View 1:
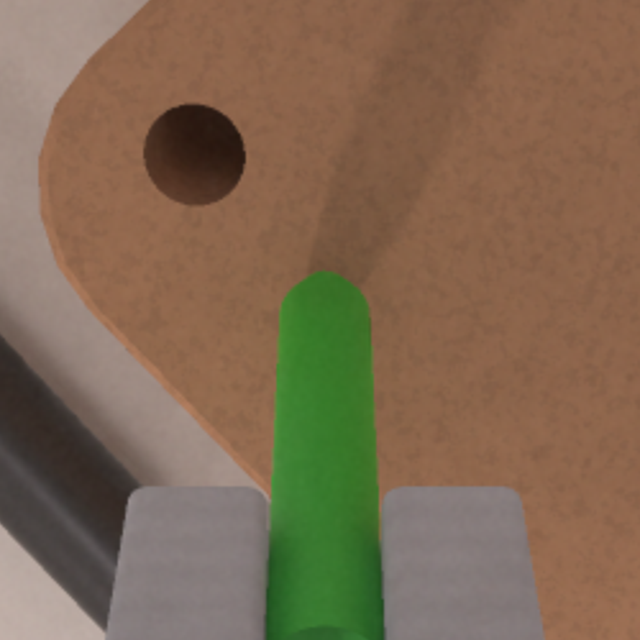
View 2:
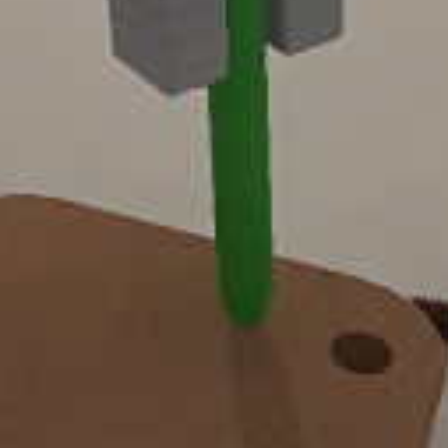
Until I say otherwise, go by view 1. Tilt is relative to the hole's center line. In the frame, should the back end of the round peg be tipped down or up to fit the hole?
up
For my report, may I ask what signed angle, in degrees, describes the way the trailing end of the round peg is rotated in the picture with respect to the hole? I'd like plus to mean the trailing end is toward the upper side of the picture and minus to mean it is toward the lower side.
-10°
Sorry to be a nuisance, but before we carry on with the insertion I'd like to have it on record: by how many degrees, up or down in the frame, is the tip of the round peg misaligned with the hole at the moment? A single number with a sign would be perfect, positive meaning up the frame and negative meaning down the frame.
+10°
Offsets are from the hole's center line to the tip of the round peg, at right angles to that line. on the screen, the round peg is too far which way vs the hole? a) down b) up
a
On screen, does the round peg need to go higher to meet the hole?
Yes
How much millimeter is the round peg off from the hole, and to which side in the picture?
8.0 mm to the right
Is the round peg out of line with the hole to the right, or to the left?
right
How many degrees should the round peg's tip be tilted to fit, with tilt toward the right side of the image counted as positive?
5°
